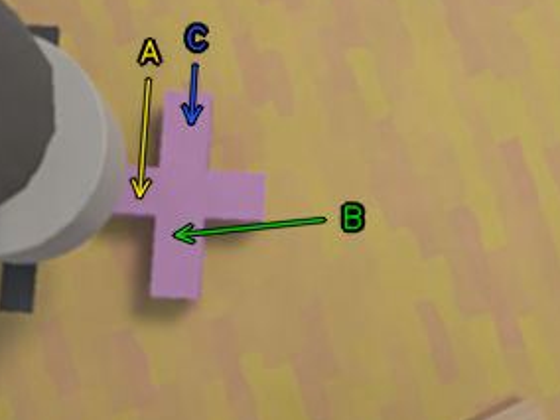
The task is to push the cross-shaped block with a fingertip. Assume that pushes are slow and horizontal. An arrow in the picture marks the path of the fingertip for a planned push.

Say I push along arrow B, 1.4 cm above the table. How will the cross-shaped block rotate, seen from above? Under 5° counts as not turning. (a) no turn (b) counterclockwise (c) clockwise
c

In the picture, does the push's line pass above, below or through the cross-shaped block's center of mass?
Below it

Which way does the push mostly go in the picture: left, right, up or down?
left
